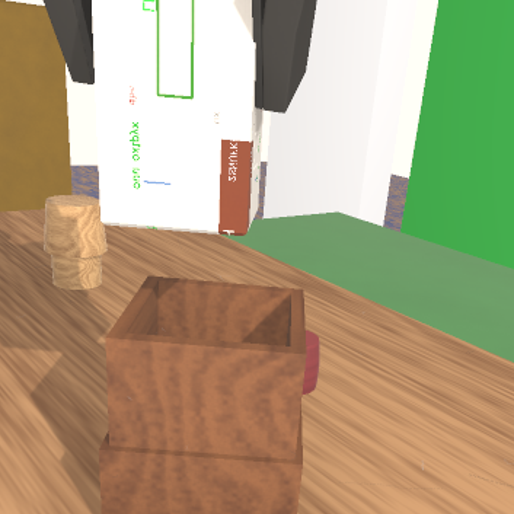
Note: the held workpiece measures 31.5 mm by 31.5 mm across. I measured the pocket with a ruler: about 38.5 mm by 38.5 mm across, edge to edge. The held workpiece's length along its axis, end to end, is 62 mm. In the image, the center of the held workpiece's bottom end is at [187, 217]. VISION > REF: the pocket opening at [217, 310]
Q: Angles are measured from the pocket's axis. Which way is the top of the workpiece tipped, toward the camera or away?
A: away
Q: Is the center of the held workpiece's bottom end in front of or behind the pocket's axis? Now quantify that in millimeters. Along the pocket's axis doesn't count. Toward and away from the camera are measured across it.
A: In front, 3 mm
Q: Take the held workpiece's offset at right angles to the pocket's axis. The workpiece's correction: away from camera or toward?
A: Away from the camera.
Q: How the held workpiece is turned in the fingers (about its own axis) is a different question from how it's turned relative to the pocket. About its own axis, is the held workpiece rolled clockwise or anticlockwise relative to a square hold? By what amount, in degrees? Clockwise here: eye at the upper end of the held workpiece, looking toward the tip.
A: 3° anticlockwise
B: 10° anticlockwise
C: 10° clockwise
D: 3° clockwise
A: B
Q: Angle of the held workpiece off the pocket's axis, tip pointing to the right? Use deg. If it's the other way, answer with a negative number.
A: 1
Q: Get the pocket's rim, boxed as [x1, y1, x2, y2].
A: [125, 280, 291, 346]
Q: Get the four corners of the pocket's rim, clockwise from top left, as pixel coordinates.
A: [158, 280], [291, 292], [290, 346], [125, 332]
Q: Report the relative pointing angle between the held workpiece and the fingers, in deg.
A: 27°
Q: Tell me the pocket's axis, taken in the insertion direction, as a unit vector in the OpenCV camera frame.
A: [-0.10, 0.91, 0.41]
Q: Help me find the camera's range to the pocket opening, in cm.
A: 16.5 cm
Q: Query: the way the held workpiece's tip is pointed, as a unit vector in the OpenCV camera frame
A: [-0.08, 0.92, 0.38]
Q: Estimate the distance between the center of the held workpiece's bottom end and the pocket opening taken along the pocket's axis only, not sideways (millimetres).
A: 24 mm
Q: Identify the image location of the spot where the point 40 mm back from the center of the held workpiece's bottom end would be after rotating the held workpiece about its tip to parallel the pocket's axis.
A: [191, 32]
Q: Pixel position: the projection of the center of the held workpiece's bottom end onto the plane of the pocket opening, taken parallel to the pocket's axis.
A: [185, 312]
